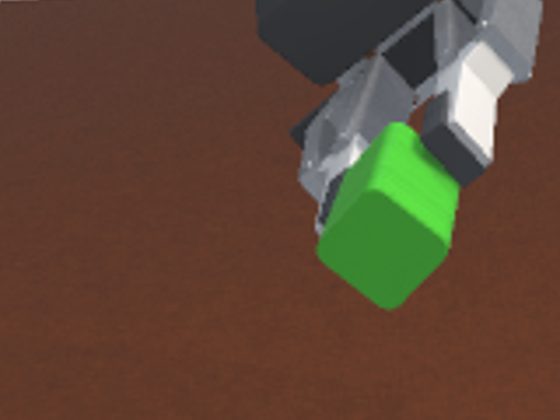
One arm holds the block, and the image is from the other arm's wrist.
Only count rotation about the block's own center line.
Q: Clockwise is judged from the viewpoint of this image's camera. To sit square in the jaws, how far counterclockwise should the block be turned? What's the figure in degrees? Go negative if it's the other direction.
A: -10
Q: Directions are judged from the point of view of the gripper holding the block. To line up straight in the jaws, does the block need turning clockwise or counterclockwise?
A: counterclockwise
